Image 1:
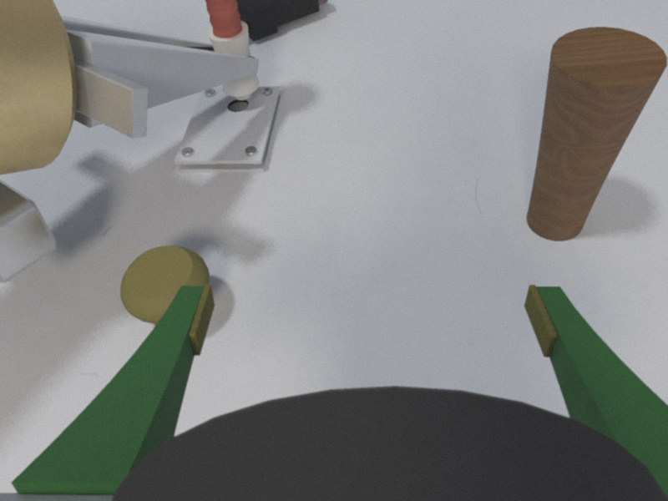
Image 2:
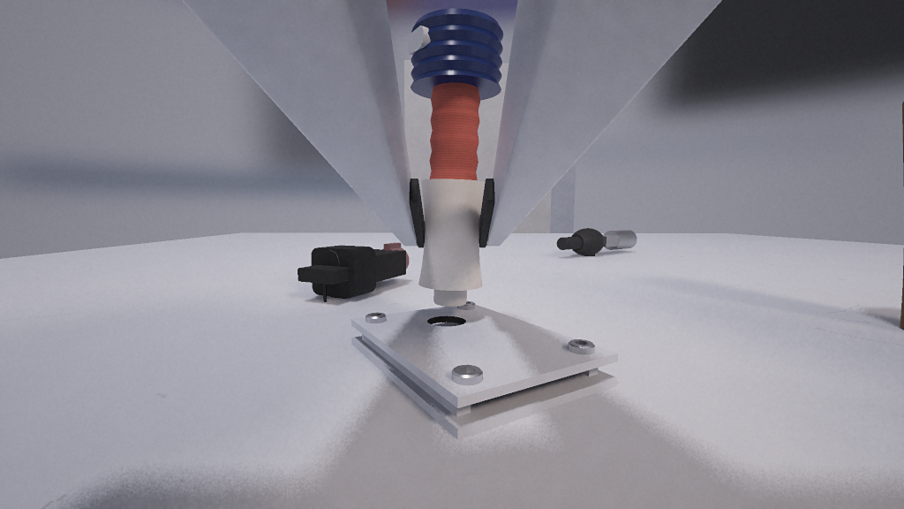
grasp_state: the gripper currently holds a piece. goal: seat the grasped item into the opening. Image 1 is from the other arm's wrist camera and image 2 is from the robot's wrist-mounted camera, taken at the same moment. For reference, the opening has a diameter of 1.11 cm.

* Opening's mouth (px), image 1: x=238, y=105
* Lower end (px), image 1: x=243, y=94
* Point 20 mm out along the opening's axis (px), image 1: x=229, y=70
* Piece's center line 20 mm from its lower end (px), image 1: x=234, y=59
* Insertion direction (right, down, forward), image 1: [0.09, 0.63, 0.77]
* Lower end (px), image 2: x=450, y=302
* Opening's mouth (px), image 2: x=446, y=321
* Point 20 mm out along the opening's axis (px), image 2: x=446, y=250
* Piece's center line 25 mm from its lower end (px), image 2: x=452, y=217
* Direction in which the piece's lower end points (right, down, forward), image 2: [-0.03, 0.99, 0.11]
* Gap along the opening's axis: 4.3 mm
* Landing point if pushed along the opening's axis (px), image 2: x=450, y=317
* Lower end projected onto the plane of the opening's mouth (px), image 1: x=244, y=101
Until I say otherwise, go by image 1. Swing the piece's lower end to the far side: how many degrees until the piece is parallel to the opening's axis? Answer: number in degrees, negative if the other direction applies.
-1
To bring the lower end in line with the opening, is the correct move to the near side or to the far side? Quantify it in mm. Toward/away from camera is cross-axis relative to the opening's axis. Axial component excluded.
1.9 mm to the near side
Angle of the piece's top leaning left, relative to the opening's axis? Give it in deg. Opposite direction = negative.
0
